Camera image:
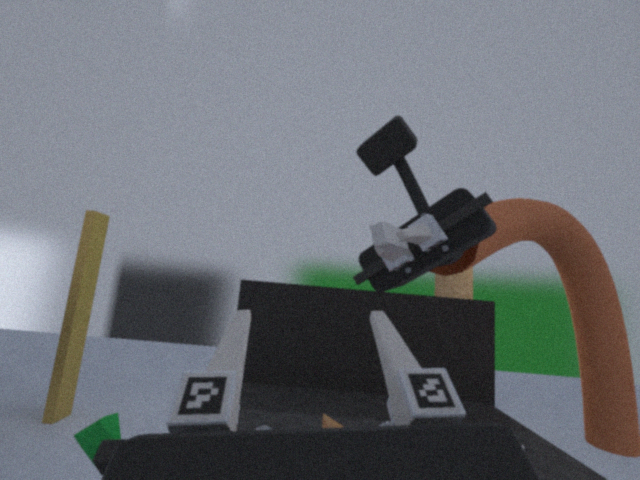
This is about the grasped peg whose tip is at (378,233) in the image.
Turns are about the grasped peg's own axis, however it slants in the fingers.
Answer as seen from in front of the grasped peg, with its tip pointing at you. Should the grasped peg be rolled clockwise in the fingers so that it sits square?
no
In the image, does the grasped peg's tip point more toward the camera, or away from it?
toward
